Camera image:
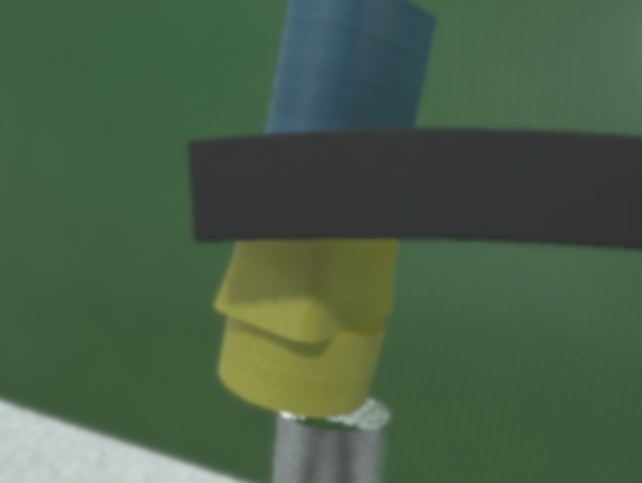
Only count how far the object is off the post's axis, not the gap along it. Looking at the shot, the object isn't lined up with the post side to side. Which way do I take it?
Right

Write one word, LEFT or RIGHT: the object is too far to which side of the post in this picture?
LEFT

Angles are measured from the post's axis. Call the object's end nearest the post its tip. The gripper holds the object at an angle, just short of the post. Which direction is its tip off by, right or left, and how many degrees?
Left, 8 degrees

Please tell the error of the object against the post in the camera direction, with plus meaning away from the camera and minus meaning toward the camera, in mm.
-4.6 mm

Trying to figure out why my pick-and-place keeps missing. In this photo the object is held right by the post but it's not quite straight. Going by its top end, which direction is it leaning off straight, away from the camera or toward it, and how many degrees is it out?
Toward the camera, 4°

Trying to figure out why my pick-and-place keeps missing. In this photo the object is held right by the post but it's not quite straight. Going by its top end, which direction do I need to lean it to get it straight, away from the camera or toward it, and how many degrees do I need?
Away from the camera, 4°
